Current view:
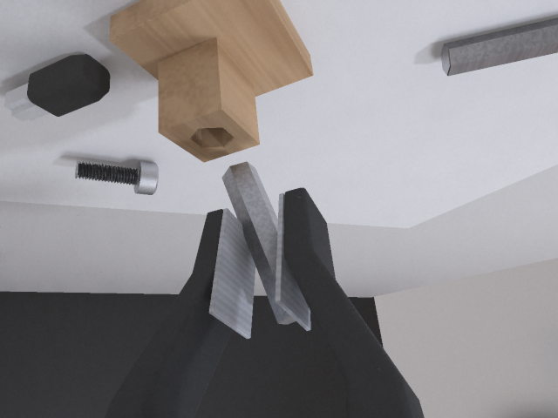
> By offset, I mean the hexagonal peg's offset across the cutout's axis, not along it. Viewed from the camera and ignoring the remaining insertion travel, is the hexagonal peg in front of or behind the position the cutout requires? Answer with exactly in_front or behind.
behind
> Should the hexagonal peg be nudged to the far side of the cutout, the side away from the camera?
No
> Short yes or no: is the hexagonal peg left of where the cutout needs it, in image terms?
No
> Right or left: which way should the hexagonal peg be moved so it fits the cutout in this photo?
left
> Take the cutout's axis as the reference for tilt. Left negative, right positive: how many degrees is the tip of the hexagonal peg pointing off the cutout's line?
-15°
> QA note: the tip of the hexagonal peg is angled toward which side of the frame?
Left
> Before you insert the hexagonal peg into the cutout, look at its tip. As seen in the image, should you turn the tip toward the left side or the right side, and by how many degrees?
The right side, 15 degrees
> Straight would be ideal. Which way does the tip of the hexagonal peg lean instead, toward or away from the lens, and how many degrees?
Away from the lens, 9°
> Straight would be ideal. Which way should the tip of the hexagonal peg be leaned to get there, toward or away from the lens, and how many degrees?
Toward the lens, 9°
